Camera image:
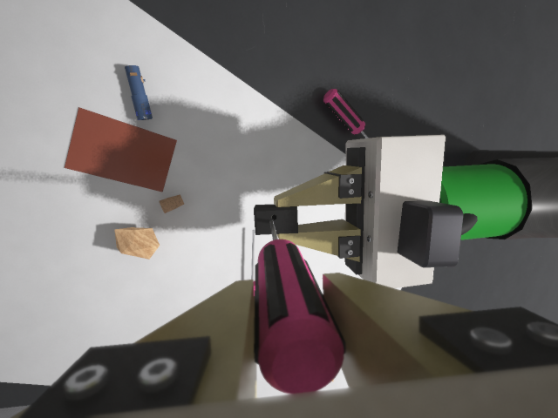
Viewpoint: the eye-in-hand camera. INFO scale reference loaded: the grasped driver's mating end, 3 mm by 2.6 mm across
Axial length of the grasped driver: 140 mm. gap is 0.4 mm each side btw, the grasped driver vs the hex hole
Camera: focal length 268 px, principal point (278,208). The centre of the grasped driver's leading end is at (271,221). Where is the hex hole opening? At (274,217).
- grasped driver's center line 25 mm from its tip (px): (273,231)
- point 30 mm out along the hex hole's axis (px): (273,229)
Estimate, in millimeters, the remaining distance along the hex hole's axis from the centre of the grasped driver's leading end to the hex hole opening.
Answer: Hard to tell from nearly end-on: probably 0 to 13 mm. A side view would help.
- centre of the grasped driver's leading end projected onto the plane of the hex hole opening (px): (271,221)
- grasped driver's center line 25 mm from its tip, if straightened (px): (270,232)
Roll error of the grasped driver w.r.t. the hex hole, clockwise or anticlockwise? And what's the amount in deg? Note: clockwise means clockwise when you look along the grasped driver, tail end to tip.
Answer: Hard to tell from this view: probably between 1 degree anticlockwise and 59 degrees anticlockwise. A closer look or another angle would help.
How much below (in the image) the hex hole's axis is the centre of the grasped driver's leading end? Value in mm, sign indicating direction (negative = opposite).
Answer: 3.3
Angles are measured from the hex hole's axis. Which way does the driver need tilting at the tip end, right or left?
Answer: Right
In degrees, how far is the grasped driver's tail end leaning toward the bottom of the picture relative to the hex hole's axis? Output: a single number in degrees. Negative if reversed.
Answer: -1
